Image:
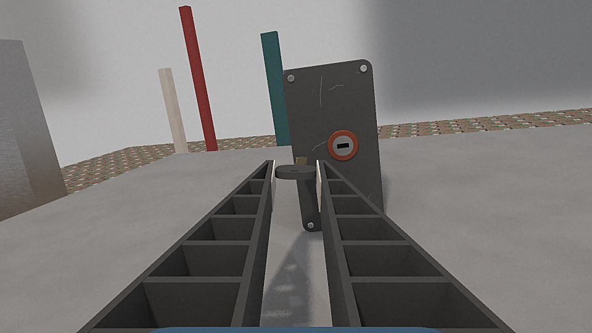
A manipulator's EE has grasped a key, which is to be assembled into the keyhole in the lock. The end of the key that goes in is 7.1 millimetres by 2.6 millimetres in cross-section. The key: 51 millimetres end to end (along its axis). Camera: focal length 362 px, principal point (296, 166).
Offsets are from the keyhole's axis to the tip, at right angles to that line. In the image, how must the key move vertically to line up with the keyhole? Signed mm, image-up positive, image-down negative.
+7 mm

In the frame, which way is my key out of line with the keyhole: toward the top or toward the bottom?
bottom

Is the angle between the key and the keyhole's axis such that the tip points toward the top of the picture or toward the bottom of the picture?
down

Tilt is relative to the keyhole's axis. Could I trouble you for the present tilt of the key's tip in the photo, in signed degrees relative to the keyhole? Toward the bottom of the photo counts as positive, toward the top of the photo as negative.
+3°

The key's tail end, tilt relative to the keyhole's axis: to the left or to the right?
left
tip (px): (301, 158)
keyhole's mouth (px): (343, 145)
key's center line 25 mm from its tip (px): (298, 166)
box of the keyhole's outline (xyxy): [336, 142, 349, 148]
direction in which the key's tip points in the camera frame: [0.09, -0.19, 0.98]
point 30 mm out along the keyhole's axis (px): (348, 156)
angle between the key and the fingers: 13°
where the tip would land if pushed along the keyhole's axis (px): (302, 156)
